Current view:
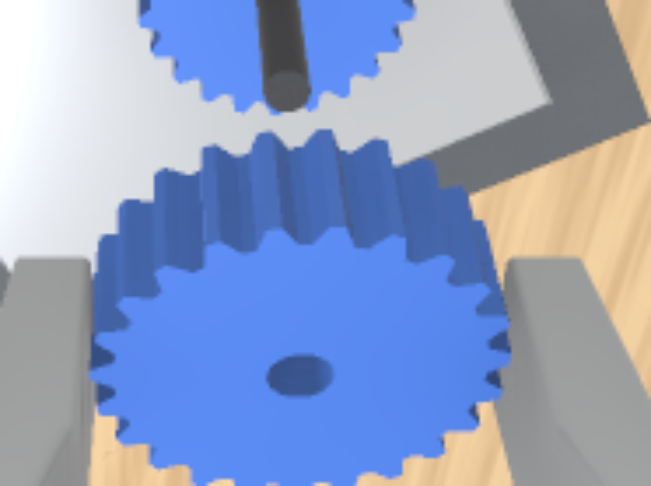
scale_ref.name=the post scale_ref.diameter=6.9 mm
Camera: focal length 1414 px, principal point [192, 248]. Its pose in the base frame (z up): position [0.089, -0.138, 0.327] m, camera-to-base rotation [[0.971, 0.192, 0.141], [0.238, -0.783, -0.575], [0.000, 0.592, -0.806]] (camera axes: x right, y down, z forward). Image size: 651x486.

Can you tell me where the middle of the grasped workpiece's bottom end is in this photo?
[290, 279]
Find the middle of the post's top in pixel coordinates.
[287, 91]
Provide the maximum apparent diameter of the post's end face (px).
48
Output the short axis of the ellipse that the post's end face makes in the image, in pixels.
41
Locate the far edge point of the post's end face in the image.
[289, 112]
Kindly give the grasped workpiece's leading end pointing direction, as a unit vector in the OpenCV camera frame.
[-0.03, -0.71, 0.70]
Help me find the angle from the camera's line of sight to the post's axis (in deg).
30.2
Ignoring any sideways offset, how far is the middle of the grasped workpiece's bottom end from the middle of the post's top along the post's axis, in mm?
46.7 mm
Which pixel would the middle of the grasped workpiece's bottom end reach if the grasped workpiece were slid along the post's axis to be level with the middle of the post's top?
[272, 82]
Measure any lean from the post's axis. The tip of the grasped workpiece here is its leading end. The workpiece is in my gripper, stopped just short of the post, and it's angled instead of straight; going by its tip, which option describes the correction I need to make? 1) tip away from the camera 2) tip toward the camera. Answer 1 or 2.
1
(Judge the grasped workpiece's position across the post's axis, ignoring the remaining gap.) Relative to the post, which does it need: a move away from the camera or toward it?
away
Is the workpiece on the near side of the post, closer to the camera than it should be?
Yes
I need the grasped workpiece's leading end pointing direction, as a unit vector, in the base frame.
[-0.06, 0.15, -0.99]
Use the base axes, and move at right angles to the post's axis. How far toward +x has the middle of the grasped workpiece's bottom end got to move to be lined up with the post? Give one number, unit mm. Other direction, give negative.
2.5
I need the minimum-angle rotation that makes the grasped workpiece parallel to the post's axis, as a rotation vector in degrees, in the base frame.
[-9, -4, 0]
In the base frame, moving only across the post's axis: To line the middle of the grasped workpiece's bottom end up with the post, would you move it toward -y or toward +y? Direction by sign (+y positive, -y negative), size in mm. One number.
-1.1
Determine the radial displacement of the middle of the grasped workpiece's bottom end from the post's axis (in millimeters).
2.7
